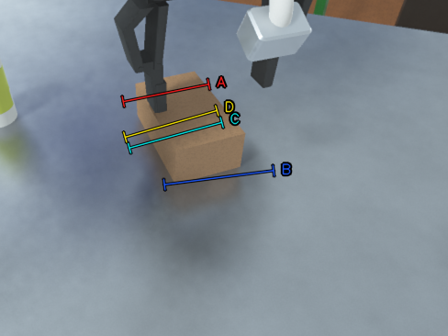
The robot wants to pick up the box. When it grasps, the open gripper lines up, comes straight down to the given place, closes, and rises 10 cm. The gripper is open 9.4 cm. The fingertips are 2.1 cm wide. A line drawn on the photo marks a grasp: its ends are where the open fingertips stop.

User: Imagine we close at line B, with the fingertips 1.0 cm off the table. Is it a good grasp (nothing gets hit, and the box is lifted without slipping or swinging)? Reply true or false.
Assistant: false
